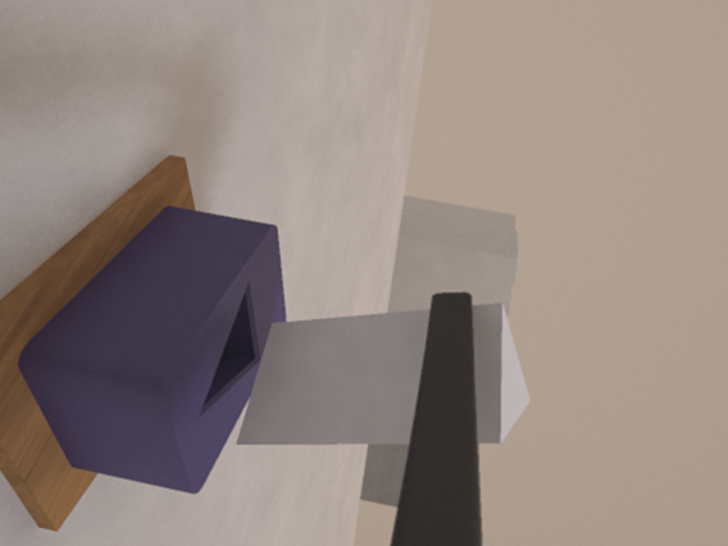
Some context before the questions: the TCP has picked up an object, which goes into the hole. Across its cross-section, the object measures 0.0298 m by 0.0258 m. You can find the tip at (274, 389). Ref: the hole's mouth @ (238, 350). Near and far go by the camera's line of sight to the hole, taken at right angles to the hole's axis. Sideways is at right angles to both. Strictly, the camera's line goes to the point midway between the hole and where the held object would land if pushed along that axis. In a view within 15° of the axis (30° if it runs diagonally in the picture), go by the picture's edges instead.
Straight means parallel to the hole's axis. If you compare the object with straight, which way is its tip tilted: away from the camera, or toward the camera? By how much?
Away from the camera, 21 degrees
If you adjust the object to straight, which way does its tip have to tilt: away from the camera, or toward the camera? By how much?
Toward the camera, 21 degrees
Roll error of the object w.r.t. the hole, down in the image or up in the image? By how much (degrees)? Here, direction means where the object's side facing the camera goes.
10° up
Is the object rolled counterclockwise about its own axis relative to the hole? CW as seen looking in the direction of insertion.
no
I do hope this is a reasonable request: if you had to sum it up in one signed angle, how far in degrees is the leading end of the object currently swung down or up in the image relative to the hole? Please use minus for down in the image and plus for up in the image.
-11°
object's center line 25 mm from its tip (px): (357, 386)
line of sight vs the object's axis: 52°
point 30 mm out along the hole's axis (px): (346, 372)
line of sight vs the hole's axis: 69°
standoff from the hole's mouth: 11.9 mm
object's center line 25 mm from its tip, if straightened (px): (365, 408)
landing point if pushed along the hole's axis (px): (232, 381)
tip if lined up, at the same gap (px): (280, 359)
